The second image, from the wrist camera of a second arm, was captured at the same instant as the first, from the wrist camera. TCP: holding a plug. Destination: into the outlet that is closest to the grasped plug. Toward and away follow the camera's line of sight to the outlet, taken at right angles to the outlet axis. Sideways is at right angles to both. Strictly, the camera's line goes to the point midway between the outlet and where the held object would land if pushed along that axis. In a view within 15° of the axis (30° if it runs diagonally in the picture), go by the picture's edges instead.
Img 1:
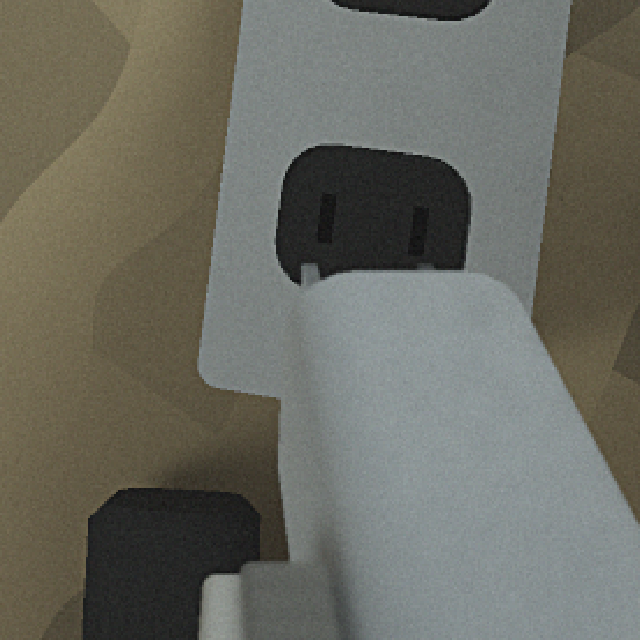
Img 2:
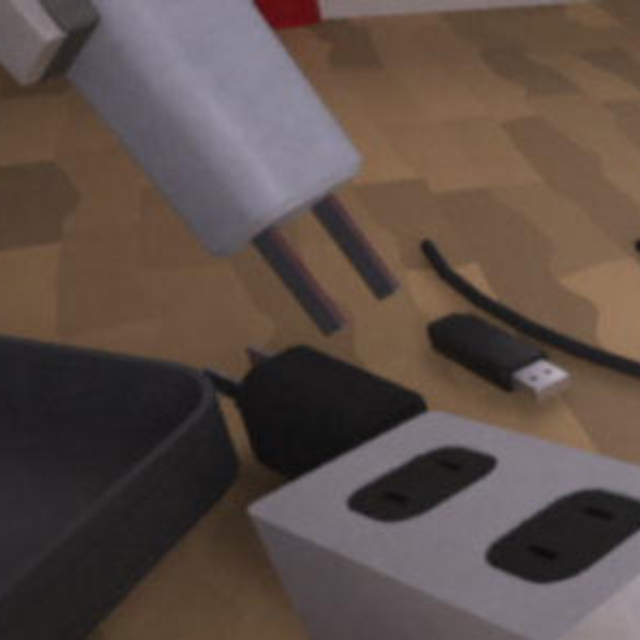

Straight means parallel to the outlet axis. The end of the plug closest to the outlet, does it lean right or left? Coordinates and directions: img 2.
It leans right.
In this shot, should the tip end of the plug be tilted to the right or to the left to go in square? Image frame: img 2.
It should be tilted to the left.
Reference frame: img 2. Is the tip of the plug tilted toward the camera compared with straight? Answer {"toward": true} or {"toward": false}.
{"toward": true}
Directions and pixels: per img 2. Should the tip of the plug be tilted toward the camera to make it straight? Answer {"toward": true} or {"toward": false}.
{"toward": false}
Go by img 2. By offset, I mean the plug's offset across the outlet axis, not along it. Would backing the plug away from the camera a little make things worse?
Yes
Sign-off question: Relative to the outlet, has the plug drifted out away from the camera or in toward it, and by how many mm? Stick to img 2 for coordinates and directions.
Out away from the camera, 3 mm
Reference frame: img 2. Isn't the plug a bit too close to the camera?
No
